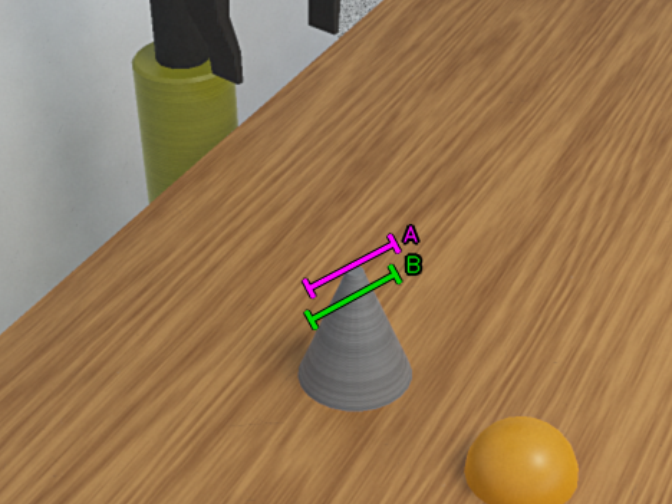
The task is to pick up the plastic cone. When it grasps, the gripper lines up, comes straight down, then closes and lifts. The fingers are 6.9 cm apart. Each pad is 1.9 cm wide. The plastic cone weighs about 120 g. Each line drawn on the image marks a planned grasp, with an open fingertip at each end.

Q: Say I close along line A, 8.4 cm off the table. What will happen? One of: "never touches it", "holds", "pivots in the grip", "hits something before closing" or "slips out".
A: never touches it
